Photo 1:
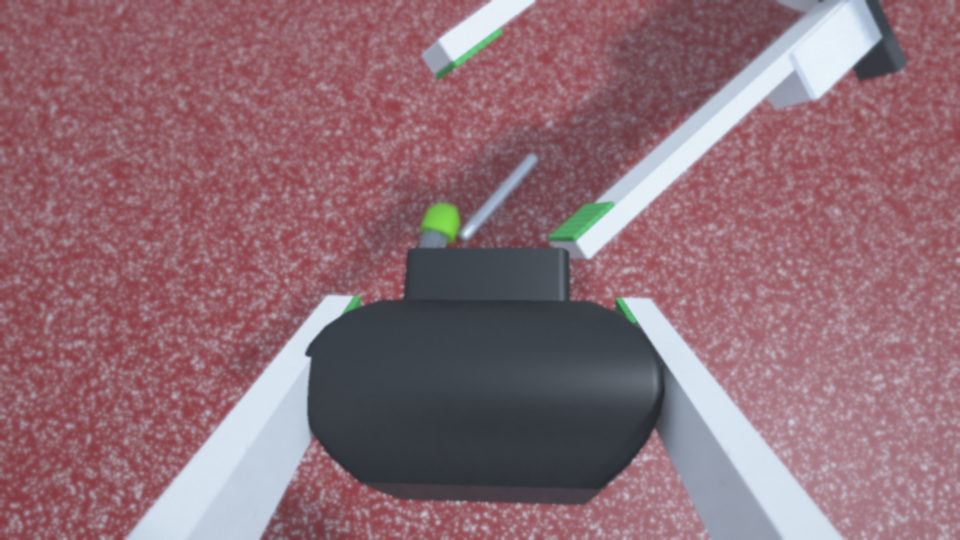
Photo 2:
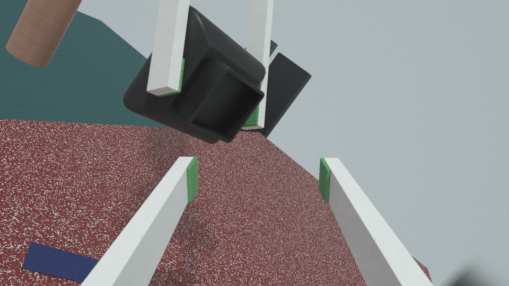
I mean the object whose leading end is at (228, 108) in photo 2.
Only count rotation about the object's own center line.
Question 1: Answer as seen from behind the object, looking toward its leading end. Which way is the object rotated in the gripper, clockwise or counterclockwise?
counterclockwise
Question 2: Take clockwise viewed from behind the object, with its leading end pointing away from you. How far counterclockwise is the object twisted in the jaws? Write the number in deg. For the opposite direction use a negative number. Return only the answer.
4
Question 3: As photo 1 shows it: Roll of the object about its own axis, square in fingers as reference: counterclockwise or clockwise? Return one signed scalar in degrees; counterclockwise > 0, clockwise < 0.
4
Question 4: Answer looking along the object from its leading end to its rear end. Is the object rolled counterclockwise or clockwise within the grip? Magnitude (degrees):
clockwise, 4°
